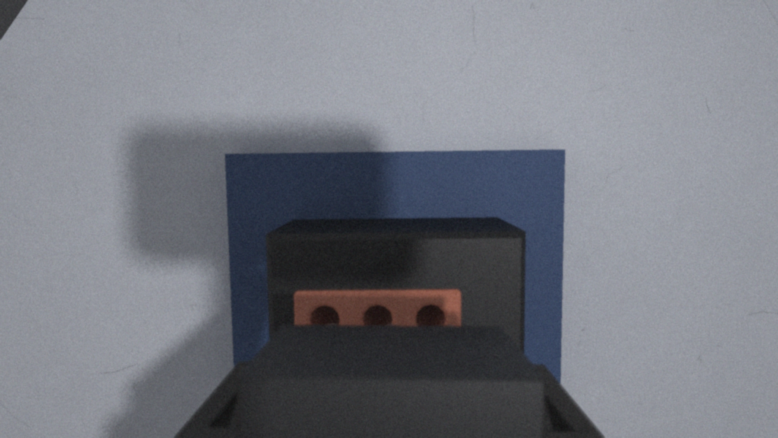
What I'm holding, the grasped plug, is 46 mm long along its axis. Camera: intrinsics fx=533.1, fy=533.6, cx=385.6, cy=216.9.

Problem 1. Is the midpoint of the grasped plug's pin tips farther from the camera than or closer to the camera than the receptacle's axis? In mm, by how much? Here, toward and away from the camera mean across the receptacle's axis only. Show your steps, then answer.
Tip at [391, 335], receptacle at [377, 320]
Gap along the axis ≈ 10.7 mm
Pushed straight in, it lands at [391, 320]
Its miss has a component of 1.1 px closer to the camera
Scale that way ≈ 4.33 px/mm
Offset = 1.1 / 4.33 = 0.3 mm
Final answer: Closer, 0.3 mm
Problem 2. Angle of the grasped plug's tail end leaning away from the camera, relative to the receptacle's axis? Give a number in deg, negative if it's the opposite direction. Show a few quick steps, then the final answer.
Tip at [391, 335]
30 mm back along its center line: [390, 386]
If it were straight, that would be at [390, 398]
The difference has a component of 12.4 px closer to the camera
At about 6.45 px/mm, that's 12.4 / 6.45 = 1.9 mm
Its tail end leans asin(1.9 / 30) = 4° that way, so its tip points farther from the camera
Final answer: -4
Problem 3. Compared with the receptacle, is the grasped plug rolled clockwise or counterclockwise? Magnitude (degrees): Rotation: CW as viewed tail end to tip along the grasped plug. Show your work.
Across its tip, its midline runs from [322, 334] to [460, 335]
Matched to the receptacle, that would run from [322, 335] to [460, 334]
So it's rolled about 1° clockwise
Final answer: Clockwise, 1°
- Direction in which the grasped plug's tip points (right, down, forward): [0.01, -0.03, 1.00]
